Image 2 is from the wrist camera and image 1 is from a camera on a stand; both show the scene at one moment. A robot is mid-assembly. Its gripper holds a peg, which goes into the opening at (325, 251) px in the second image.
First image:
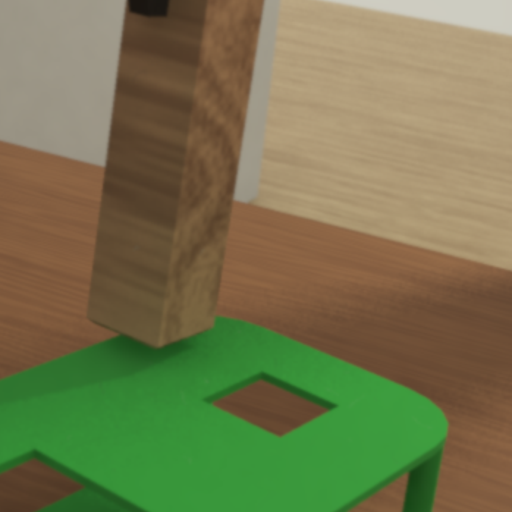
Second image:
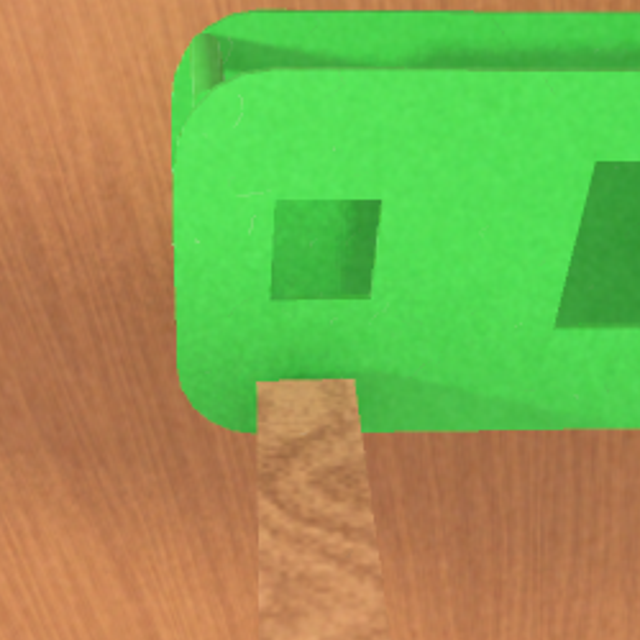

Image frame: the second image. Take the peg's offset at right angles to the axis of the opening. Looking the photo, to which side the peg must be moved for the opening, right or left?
Right
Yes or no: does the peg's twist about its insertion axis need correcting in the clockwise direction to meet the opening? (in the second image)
Yes
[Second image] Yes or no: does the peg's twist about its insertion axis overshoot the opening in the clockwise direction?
No
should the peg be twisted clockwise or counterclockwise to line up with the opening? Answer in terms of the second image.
clockwise
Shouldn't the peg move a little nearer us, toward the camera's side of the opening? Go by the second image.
Yes
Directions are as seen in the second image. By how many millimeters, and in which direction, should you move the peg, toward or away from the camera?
27 mm toward the camera
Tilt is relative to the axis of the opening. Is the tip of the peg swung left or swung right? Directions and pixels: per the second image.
It's swung right.
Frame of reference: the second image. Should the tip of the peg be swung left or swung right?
It should be swung left.
